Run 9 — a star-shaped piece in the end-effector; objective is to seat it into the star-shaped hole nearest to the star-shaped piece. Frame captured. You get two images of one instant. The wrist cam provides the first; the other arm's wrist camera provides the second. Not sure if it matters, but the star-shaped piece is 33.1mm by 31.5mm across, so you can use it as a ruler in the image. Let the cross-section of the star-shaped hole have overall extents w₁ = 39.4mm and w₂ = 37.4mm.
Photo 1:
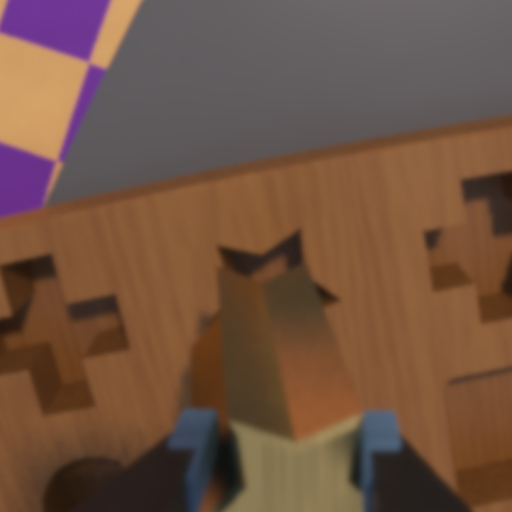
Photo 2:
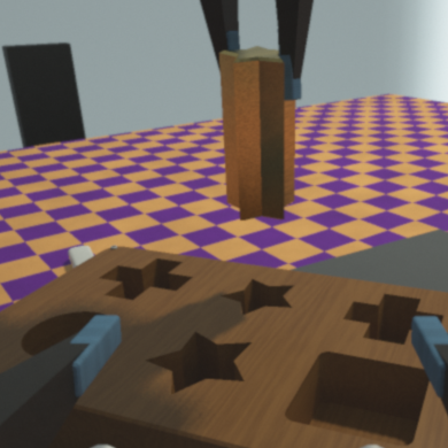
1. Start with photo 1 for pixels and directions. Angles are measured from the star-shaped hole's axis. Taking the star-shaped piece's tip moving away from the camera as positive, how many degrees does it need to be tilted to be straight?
5°

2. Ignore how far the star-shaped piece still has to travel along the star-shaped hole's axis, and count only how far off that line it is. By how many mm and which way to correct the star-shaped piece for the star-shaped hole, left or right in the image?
1.8 mm right

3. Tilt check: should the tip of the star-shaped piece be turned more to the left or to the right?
right

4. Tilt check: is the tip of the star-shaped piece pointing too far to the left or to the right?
left

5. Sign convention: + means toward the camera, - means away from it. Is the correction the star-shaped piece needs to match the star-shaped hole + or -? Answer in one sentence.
The correction is -.

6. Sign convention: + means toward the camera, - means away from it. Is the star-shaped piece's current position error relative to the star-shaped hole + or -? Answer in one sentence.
The error is +.

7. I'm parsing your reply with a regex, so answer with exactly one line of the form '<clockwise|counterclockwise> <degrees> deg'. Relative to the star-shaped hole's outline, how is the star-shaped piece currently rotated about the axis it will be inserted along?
clockwise 11 deg
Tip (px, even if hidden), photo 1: (261, 319)
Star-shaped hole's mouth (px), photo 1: (270, 292)
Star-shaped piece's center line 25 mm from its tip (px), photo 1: (270, 365)
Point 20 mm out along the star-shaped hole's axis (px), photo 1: (269, 313)
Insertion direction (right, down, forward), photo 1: [-0.07, -0.30, 0.95]
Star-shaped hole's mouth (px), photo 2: (260, 295)
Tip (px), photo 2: (261, 208)
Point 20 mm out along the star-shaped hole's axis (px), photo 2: (258, 259)
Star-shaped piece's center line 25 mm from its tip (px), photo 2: (260, 160)
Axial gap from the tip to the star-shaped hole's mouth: 44.4 mm
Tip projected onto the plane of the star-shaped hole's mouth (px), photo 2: (265, 290)
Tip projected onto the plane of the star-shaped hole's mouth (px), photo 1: (264, 271)

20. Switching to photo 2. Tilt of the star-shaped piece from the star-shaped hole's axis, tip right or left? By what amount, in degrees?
1° left
